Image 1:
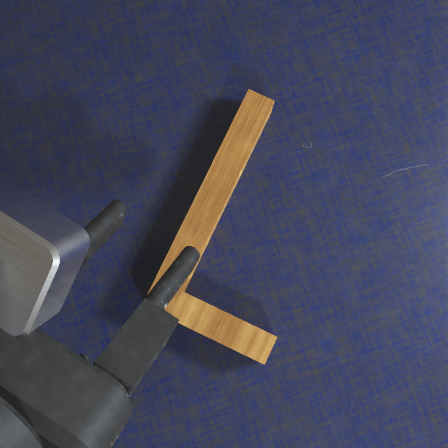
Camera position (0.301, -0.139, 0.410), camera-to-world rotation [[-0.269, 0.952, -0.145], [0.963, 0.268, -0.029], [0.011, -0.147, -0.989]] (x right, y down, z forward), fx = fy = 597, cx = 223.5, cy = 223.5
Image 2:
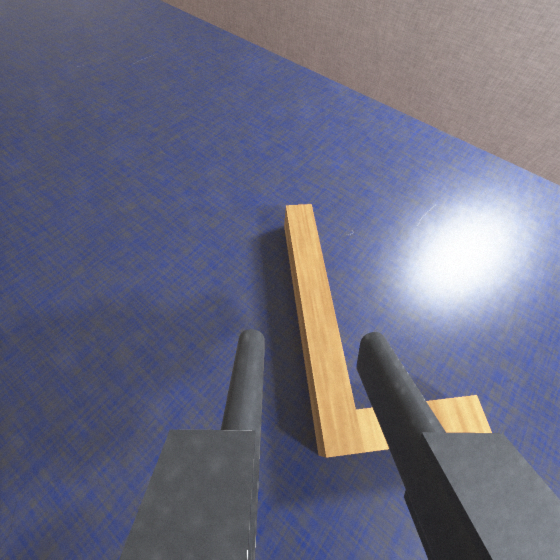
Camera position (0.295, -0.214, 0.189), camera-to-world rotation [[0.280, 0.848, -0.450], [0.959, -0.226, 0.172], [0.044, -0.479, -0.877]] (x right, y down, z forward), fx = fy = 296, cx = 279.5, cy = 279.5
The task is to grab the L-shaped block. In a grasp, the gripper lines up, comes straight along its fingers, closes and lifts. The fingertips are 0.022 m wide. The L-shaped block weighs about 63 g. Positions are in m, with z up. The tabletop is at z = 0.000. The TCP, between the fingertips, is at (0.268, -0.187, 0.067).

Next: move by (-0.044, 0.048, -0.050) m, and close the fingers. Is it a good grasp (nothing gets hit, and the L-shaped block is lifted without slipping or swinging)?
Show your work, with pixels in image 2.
Open fingertips: (317, 287) and (376, 288)
Their height above the table: 0.018 m
Way in: a finger hits the L-shaped block at (312, 317).
Answer: No.
